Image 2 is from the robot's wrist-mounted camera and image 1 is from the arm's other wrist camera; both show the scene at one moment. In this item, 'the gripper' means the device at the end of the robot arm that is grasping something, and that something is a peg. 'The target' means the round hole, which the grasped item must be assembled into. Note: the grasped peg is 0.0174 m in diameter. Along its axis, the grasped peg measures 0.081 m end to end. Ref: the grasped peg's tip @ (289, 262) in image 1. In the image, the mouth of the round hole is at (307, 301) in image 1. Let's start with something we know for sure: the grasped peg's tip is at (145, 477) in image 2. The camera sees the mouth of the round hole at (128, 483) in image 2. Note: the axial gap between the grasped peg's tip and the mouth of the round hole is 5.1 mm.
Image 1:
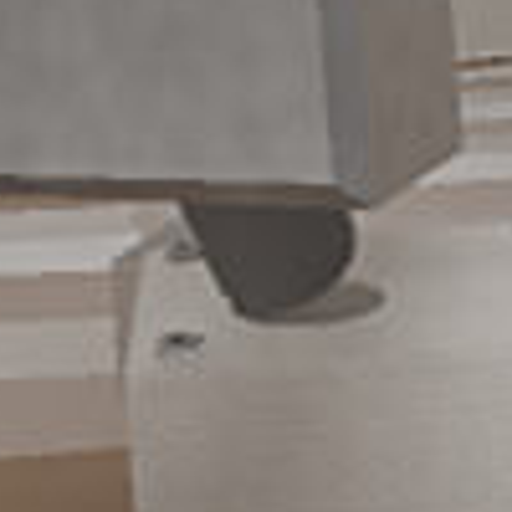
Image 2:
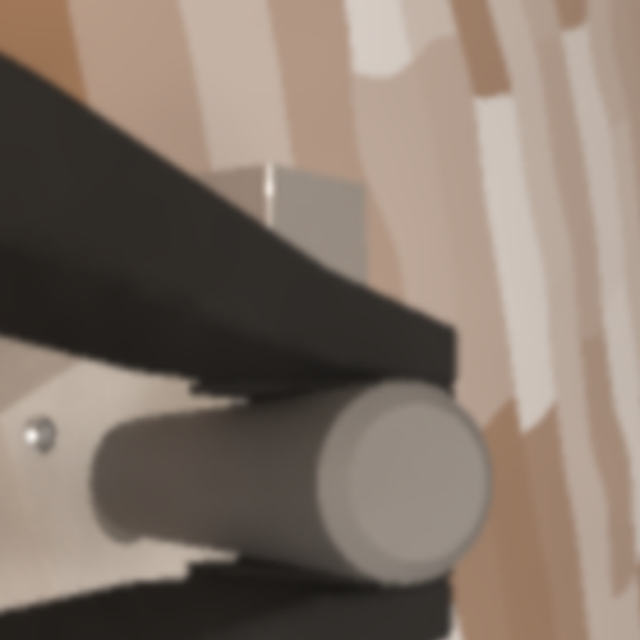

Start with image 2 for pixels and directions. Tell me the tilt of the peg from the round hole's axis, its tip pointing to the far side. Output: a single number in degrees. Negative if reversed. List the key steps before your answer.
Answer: If it were straight, the peg would be seen about 51° from end-on
It's seen about 17° from end-on
Its rear end leans 51 - 17 = 34° to the near side, so its tip points to the far side
Answer: 34
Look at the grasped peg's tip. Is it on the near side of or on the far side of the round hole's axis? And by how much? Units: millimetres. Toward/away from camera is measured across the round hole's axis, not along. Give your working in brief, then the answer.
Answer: Image 2: tip at (145, 477), round hole at (128, 483)
Image 1: tip at (289, 262), round hole at (307, 301)
Let g be the gap along the axis, d the offset away from image 2's camera, and s the offset downward in image 2
s ≈ -0.9 mm
In image 2 it looks 2.4 mm out along the axis: 0.77 g + 0.64 d = 2.4
In image 1 it looks 4.4 mm out along the axis: 0.96 g + 0.26 d - 0.12 s = 4.4
Solving: g = 5.1 mm, d = -2.4 mm
Answer: near side, 2.4 mm
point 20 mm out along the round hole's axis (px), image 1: (293, 129)
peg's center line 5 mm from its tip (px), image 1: (276, 232)
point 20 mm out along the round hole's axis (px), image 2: (237, 485)
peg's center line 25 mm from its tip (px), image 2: (202, 478)
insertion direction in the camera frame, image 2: [-0.88, -0.01, 0.47]
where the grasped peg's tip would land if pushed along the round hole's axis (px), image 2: (118, 476)
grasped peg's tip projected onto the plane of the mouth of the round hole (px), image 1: (292, 306)
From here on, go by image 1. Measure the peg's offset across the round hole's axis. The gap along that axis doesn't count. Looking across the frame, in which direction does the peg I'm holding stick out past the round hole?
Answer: To the left.
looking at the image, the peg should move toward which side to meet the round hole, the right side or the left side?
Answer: the right side
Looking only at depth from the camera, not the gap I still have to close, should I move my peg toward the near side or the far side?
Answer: Toward the far side.
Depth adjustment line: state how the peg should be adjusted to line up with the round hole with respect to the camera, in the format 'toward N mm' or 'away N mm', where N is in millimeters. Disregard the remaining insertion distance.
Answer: away 1.7 mm
